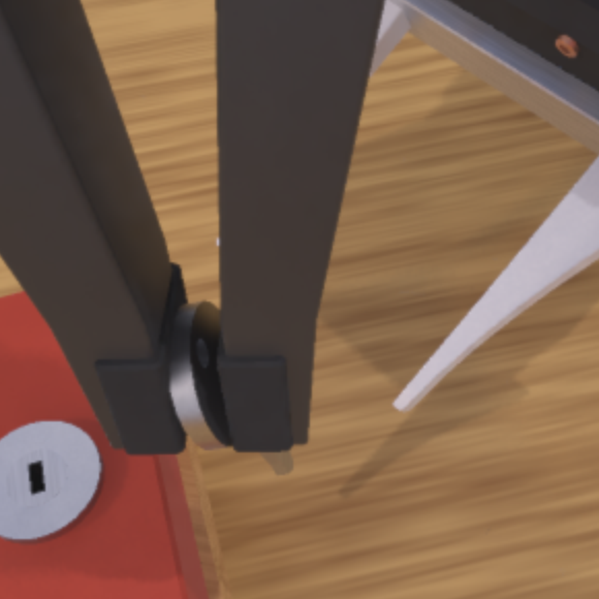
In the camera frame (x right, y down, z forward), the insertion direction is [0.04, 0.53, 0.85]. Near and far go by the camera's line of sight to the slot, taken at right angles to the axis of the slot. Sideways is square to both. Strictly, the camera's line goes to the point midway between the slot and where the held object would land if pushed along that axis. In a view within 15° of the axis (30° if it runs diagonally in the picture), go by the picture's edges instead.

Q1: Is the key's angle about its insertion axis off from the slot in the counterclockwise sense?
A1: No.
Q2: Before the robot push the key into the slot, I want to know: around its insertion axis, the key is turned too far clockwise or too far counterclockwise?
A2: Too far clockwise
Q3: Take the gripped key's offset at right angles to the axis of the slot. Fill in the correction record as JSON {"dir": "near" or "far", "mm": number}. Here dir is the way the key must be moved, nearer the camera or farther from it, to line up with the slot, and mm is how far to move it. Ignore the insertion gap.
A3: {"dir": "far", "mm": 31.8}
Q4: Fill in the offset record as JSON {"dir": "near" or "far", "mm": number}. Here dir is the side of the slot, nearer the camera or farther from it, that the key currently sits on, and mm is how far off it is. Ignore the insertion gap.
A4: {"dir": "near", "mm": 31.8}
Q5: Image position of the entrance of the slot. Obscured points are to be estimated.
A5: [36, 477]
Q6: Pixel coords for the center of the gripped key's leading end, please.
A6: [287, 465]
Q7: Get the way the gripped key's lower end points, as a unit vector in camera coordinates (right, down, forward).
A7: [0.24, 0.48, 0.85]
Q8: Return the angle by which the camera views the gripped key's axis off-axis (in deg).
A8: 27 deg
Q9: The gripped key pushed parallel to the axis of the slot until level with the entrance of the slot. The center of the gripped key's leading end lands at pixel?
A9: [291, 484]
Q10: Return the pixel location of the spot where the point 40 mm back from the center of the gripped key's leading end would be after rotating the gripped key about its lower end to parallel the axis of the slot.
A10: [260, 353]
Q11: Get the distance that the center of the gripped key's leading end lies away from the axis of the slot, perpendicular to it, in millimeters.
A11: 52.1 mm
